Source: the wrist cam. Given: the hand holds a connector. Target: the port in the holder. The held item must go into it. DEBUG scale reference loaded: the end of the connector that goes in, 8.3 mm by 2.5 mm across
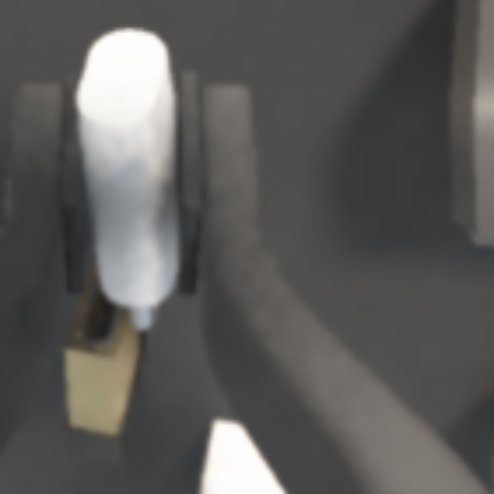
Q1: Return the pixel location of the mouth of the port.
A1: x=103, y=310
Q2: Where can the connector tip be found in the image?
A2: x=148, y=297
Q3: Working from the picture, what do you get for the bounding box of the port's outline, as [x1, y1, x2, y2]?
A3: [85, 278, 120, 342]
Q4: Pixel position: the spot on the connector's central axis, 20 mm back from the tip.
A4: x=134, y=181
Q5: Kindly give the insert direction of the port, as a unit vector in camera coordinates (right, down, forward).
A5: [0.01, 0.67, 0.75]
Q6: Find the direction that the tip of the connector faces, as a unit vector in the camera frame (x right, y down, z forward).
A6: [0.09, 0.68, 0.73]
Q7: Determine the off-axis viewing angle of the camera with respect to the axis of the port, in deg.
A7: 32.7°
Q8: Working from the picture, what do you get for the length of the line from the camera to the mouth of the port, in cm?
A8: 14.8 cm
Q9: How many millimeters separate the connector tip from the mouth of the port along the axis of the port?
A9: 4.0 mm
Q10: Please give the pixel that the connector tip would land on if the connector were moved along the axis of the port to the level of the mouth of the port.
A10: x=147, y=317
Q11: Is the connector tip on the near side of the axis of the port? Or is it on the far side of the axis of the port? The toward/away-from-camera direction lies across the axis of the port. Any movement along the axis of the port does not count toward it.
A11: near side
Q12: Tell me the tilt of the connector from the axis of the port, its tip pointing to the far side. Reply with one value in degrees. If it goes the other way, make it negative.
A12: -1.2
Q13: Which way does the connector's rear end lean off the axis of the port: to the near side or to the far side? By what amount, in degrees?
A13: far side, 1.2°
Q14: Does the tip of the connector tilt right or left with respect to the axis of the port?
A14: right
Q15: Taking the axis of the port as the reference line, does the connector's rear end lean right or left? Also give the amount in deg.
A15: left, 4.6°
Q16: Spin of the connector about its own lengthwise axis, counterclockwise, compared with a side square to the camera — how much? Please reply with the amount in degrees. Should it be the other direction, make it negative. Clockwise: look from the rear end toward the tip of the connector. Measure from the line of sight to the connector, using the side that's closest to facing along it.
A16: -17.0
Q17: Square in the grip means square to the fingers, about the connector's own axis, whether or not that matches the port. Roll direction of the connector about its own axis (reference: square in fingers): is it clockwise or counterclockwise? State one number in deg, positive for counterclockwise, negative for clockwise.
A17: -11.6
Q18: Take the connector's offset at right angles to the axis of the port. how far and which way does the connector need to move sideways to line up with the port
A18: 4.9 mm left
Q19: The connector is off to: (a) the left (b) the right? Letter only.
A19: b
